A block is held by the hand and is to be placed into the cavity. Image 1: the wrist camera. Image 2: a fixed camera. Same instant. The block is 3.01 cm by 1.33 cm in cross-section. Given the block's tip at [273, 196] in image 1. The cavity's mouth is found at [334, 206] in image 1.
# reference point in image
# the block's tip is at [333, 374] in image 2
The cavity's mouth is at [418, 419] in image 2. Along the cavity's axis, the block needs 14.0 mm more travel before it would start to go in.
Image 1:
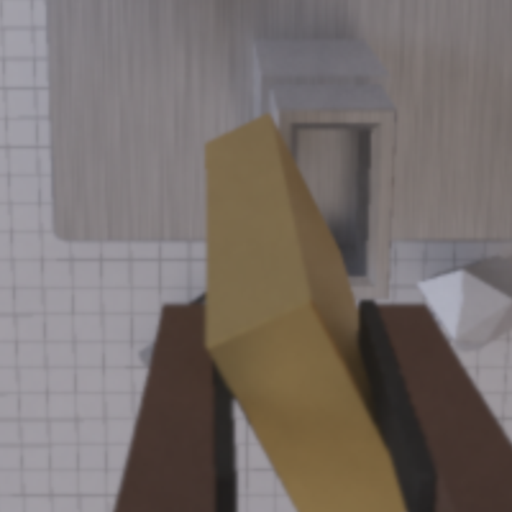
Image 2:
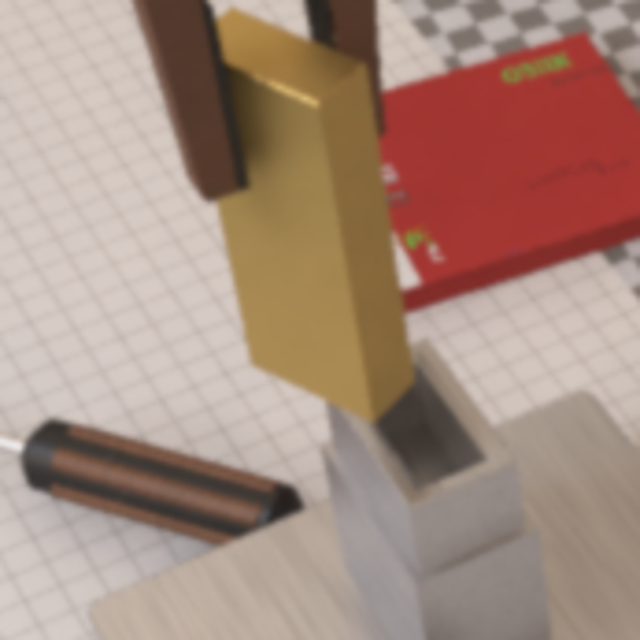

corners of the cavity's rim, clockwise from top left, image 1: [299, 131], [373, 131], [367, 279], [296, 279]
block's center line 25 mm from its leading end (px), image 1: [282, 246]
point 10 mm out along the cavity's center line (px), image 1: [340, 224]
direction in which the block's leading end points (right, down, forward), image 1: [0.00, -0.23, 0.97]
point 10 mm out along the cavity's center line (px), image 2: [412, 384]
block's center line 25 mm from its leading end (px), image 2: [316, 283]
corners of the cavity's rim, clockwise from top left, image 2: [350, 384], [416, 357], [486, 453], [420, 483]
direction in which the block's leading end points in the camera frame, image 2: [-0.04, 0.69, 0.72]
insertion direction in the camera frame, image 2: [-0.04, 0.69, 0.72]
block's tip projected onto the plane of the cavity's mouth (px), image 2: [342, 422]
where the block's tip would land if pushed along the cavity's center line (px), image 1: [268, 172]
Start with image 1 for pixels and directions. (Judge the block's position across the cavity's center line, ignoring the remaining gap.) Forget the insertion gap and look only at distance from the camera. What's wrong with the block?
Too close to the camera.
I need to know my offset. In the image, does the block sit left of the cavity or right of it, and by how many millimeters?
Left of it, 11 mm
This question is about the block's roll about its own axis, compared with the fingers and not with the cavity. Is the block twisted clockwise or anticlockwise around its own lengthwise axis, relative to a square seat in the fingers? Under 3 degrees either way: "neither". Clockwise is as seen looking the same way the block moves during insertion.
anticlockwise
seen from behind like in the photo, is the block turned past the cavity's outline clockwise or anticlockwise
anticlockwise
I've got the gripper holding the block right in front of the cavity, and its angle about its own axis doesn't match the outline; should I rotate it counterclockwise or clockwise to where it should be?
Rotate it 27° clockwise.
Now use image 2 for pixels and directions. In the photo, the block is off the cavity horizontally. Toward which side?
The left side
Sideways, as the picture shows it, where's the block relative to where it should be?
Too far left
